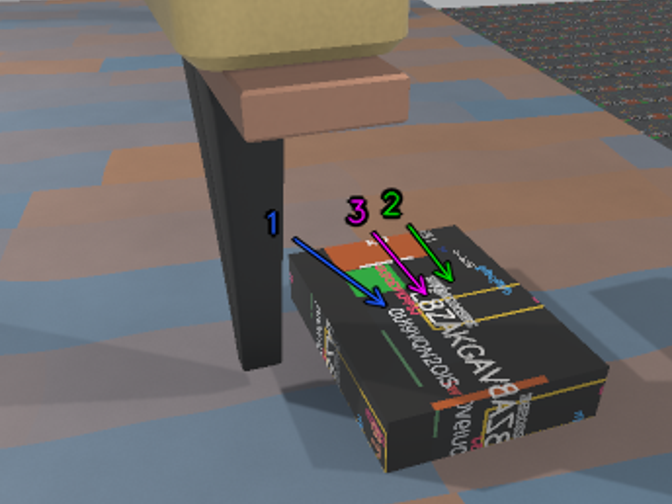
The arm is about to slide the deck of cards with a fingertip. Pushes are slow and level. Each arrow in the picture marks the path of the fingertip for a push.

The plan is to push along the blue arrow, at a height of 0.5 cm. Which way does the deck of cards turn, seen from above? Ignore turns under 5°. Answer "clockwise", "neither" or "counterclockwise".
neither
